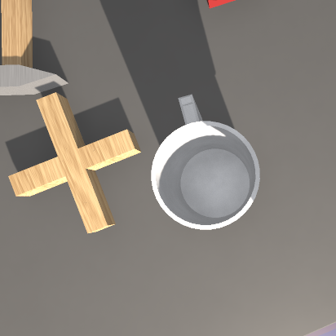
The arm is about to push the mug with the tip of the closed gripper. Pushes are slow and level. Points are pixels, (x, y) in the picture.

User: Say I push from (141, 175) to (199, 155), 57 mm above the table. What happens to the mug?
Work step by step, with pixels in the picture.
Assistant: In the picture, it goes mostly right.
The center of mass is at (210, 174).
The push's line passes above the center of mass.
Pushing right, above the center of mass, turns it clockwise.
Answer: It slides, and turns clockwise by about 35° (seen from above).
